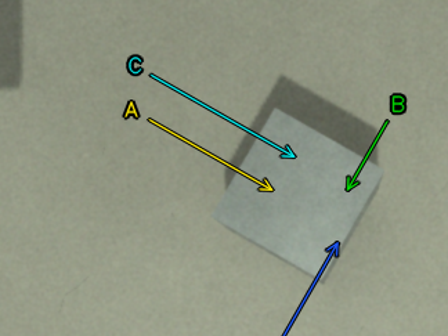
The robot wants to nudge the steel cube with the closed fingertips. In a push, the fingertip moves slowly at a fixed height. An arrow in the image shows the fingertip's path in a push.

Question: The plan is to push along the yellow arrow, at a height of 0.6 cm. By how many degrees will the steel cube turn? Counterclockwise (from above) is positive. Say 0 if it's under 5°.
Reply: 0
